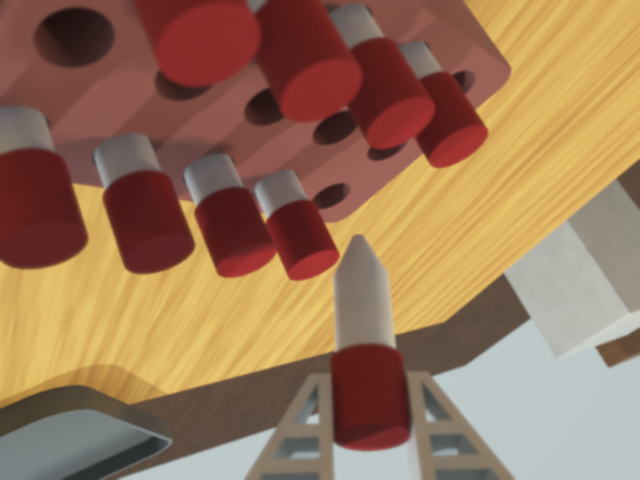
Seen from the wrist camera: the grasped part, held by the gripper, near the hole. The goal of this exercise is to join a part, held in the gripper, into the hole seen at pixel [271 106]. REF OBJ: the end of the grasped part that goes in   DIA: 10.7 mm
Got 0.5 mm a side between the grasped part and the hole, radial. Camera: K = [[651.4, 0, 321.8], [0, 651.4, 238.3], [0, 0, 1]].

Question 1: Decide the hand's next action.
Tilt the part's tail end 19 deg right and 17 deg away from the camera, pivoting on its tip. Move the part 3.6 mm left and 14.2 mm towards the camera. Then push it straight in.
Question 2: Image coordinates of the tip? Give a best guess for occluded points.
[358, 238]
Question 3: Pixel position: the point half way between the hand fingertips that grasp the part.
[367, 381]
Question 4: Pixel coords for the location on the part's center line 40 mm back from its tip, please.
[371, 431]
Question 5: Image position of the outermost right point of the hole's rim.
[297, 92]
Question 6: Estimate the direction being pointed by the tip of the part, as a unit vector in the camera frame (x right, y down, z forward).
[-0.02, -0.80, 0.60]
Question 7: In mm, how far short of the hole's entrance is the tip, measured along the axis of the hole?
28.0 mm
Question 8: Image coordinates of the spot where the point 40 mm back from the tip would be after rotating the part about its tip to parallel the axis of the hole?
[453, 423]
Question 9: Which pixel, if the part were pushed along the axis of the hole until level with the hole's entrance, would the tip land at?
[304, 133]
